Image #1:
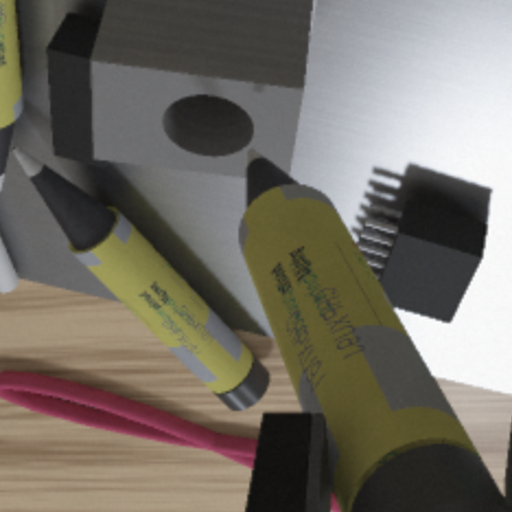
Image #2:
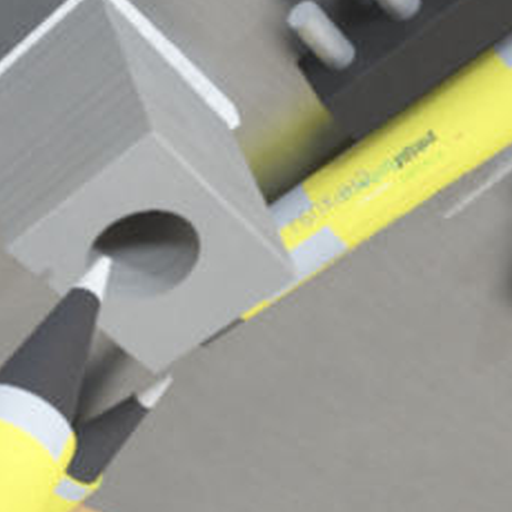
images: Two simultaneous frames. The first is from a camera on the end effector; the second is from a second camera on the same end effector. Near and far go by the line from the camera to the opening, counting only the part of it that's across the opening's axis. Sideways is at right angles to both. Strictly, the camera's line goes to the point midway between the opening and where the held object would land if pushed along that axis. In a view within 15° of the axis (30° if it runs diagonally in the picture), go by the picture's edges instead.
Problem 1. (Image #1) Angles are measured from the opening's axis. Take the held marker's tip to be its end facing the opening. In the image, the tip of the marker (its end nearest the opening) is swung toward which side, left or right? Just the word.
left

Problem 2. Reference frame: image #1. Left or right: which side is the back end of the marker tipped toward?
Right

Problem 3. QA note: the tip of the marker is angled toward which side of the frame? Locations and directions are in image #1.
Left

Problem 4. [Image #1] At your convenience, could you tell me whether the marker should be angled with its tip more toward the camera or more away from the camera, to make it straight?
Toward

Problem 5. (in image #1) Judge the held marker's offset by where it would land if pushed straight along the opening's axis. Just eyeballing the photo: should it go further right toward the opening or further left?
It should go further left.

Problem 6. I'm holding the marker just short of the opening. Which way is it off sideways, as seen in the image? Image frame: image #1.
Right.

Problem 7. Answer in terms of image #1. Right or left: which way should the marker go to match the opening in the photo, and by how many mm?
Left, 8.6 mm

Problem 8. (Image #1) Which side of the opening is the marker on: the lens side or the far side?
the lens side

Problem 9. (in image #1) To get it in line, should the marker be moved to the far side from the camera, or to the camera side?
To the far side from the camera, 2.3 mm.

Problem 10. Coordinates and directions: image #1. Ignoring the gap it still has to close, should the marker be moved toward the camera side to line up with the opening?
No
